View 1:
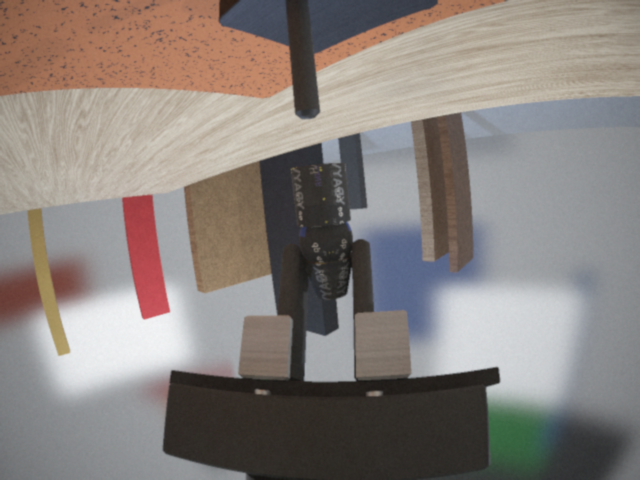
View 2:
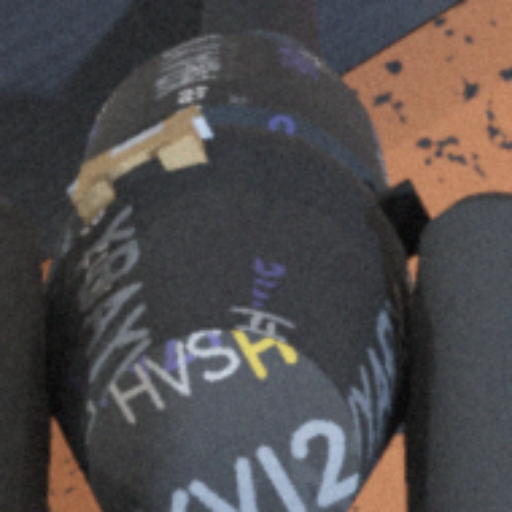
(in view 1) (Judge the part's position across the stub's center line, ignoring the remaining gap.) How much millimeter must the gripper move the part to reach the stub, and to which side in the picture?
2.1 mm to the left
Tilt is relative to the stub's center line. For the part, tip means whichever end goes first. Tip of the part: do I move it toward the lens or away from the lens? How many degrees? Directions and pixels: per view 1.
Away from the lens, 3°
